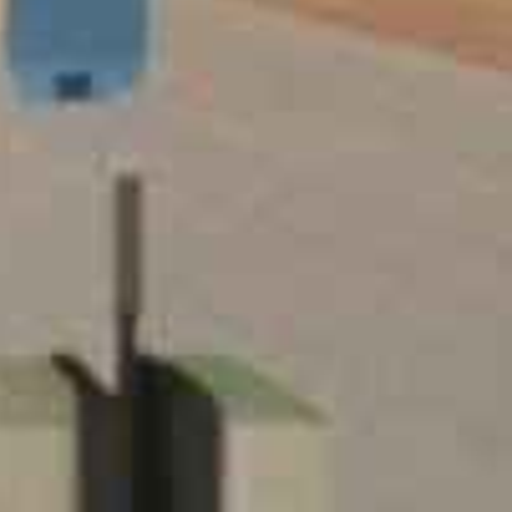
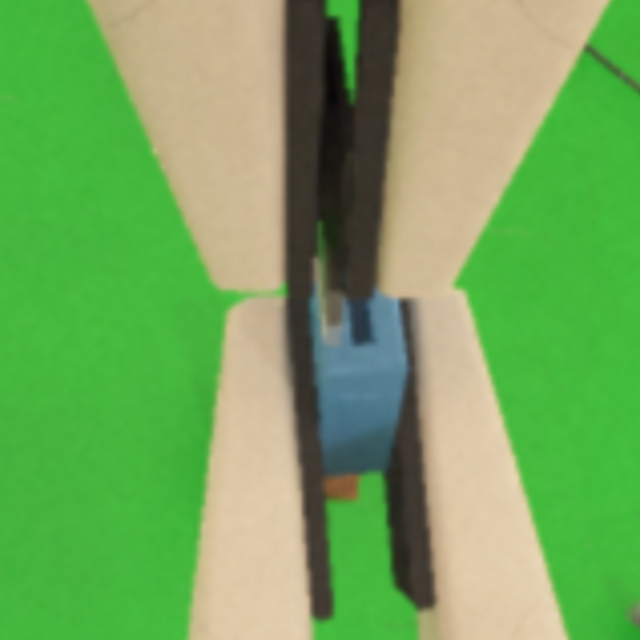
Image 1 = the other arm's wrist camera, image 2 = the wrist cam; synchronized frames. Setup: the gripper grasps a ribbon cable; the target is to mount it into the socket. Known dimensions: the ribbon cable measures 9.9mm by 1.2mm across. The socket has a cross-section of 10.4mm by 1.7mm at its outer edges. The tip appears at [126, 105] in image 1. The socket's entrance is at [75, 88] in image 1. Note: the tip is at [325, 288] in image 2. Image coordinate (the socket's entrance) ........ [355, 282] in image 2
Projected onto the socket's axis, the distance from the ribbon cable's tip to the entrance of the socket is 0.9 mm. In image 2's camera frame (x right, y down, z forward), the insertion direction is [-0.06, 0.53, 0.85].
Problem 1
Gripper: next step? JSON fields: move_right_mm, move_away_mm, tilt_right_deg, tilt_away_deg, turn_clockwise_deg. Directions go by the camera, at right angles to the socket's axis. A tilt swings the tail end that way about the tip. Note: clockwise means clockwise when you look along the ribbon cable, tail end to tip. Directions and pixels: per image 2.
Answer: {"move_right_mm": 2.4, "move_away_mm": 1.2, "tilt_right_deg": 0, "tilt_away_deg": 3, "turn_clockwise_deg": 0}
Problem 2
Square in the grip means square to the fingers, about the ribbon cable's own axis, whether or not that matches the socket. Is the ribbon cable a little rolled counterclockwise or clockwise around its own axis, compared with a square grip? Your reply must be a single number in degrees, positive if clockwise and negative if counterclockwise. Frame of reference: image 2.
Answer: -9
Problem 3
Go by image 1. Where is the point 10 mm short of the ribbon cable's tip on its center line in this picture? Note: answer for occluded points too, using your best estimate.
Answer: [126, 316]
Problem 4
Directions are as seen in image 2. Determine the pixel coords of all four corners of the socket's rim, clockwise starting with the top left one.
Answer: [337, 227], [358, 226], [373, 340], [352, 342]
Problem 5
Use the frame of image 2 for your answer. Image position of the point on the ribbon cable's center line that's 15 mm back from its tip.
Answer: [332, 196]
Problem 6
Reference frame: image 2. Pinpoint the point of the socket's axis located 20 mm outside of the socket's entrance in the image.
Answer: [371, 142]
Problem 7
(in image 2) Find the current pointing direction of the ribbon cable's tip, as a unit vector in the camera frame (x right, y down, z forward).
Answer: [-0.06, 0.48, 0.87]
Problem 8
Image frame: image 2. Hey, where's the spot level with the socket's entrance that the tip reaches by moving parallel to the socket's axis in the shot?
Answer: [324, 293]
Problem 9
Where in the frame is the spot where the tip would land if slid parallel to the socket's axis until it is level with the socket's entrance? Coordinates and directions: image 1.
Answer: [126, 86]
